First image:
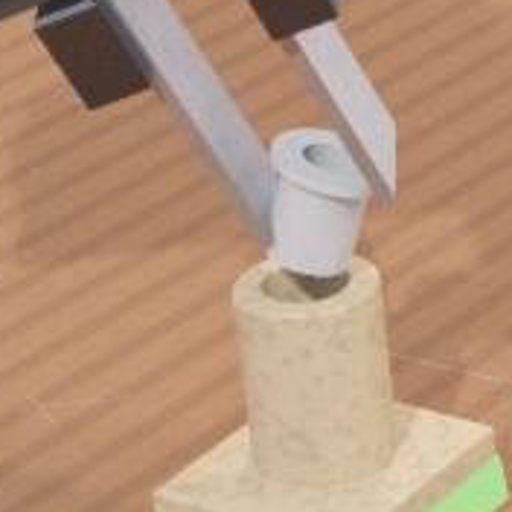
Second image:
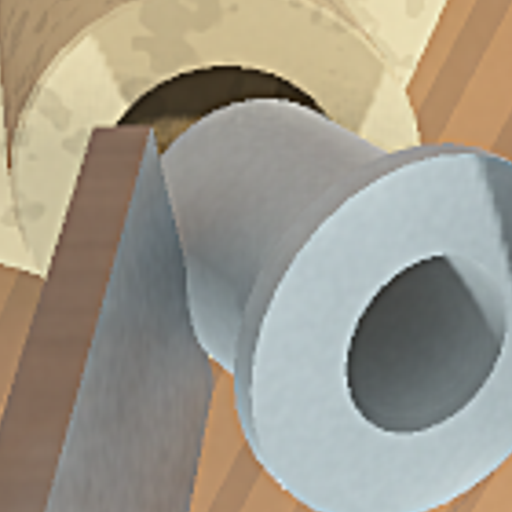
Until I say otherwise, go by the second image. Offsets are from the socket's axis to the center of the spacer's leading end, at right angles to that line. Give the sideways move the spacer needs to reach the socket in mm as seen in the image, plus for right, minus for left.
-1 mm

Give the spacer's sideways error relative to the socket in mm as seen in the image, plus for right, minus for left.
+1 mm

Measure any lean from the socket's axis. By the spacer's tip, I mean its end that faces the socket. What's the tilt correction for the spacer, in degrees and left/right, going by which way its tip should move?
19° right

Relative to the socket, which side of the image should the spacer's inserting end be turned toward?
Right

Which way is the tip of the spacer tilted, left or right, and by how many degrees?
Left, 19 degrees
